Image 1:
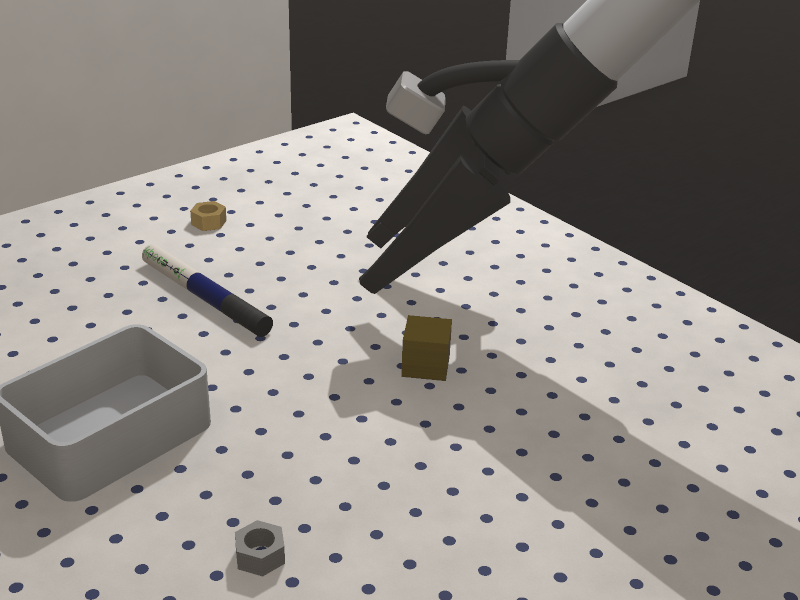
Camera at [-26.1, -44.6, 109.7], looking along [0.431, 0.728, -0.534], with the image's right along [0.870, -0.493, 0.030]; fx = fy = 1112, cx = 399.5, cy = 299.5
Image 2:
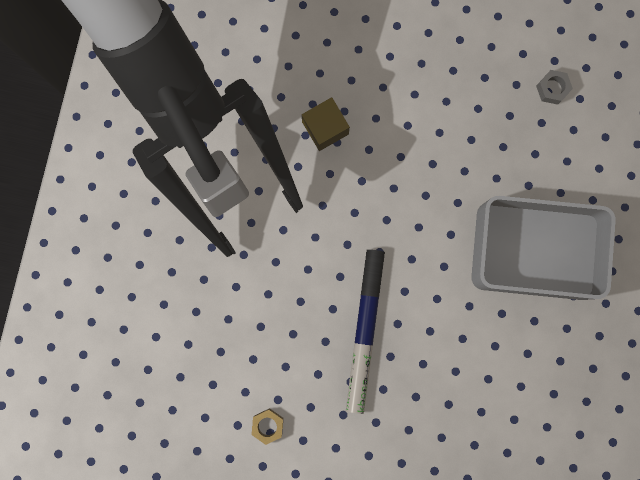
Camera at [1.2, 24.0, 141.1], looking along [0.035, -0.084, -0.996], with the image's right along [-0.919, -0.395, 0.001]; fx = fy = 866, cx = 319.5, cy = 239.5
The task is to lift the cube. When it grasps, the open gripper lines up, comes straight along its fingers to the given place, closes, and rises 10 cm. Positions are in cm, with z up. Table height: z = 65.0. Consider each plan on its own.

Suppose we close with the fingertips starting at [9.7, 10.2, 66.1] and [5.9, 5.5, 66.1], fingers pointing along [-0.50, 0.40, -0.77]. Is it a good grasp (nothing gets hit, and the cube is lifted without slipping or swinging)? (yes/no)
yes

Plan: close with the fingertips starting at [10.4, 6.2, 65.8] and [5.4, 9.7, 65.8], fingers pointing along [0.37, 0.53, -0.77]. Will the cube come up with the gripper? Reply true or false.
true

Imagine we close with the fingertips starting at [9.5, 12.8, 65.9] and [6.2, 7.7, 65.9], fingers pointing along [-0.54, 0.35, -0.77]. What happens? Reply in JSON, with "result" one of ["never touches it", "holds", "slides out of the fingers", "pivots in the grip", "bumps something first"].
{"result": "bumps something first"}

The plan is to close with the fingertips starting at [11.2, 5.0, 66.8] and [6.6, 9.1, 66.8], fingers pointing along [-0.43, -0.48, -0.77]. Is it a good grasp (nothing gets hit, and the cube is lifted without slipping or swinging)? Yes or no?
No

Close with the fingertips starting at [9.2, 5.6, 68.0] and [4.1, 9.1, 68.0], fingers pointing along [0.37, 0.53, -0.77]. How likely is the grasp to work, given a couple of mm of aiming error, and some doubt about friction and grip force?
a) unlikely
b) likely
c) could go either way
c

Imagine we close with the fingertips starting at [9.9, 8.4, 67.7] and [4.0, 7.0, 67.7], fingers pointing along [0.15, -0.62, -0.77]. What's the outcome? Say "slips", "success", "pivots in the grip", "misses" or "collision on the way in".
success

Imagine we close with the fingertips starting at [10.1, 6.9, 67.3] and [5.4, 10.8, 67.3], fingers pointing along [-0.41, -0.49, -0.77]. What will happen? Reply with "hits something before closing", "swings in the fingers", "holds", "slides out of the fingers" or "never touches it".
holds

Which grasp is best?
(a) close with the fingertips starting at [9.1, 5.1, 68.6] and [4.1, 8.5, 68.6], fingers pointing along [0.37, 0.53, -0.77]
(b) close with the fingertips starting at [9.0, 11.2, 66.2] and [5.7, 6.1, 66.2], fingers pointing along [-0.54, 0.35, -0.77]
(b)
